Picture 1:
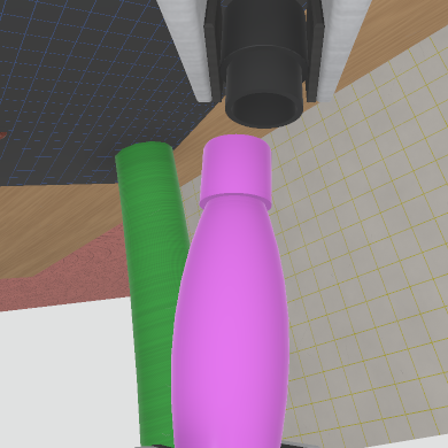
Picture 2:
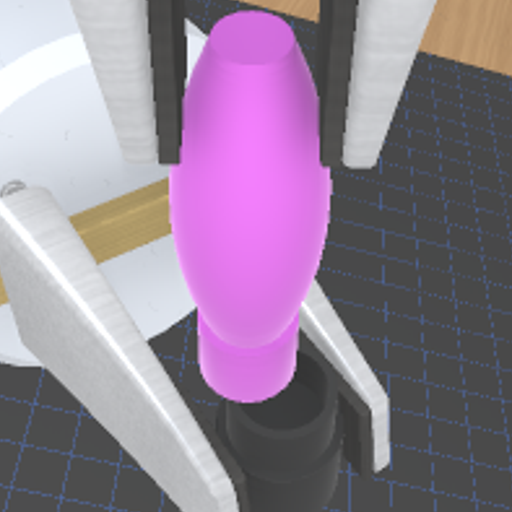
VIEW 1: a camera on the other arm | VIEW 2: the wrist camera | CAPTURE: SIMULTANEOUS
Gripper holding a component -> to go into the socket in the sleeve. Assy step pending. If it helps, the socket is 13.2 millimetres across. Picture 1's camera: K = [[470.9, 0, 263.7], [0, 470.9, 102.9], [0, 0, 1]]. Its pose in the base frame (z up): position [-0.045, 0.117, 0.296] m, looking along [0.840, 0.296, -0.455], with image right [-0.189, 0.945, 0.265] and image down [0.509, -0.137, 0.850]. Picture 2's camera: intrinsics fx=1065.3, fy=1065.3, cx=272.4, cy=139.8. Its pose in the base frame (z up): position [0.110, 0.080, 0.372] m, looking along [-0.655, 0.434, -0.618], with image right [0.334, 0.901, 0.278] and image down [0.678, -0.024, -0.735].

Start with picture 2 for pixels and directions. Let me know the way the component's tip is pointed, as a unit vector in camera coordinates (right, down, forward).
[-0.02, 0.70, 0.71]
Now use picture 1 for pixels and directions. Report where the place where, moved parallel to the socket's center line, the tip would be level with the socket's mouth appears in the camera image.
(238, 107)
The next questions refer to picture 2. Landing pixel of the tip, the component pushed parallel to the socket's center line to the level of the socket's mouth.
(247, 398)
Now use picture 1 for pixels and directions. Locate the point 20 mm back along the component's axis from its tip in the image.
(234, 256)
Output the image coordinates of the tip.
(237, 148)
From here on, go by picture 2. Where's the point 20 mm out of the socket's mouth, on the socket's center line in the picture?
(286, 304)
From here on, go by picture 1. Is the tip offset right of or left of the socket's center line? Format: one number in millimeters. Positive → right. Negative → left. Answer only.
-5.1
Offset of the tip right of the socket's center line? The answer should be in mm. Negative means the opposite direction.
-5.1
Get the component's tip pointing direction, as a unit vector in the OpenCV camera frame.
[0.00, -0.86, 0.52]
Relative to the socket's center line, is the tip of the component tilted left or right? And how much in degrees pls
0°
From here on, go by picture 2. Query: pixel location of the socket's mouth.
(282, 387)
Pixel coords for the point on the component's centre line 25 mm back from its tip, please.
(249, 243)
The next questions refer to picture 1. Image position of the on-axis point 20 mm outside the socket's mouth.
(264, 205)
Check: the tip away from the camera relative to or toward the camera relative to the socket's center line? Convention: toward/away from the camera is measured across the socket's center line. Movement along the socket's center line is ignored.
toward
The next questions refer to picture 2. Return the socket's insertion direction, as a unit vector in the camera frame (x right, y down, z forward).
[-0.02, 0.70, 0.71]
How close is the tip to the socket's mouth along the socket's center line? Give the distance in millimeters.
9.2 mm
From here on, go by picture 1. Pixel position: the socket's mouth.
(264, 110)
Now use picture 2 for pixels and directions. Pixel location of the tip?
(247, 362)
